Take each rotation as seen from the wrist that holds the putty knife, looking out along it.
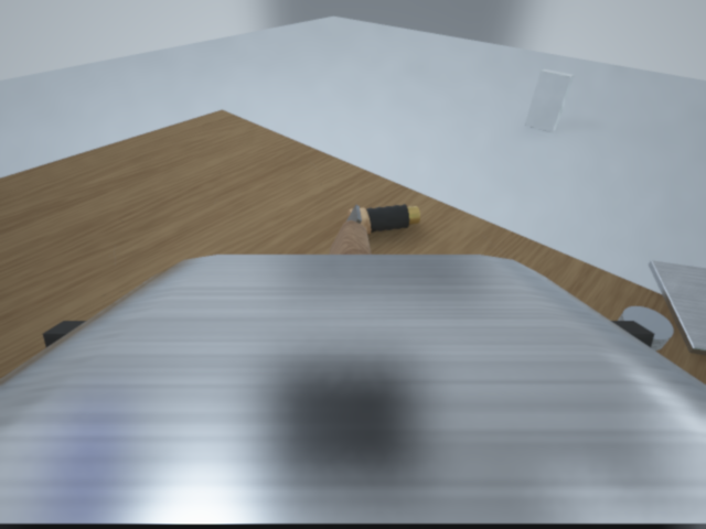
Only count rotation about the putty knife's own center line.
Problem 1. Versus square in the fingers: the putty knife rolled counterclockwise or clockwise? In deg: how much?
clockwise, 28 deg
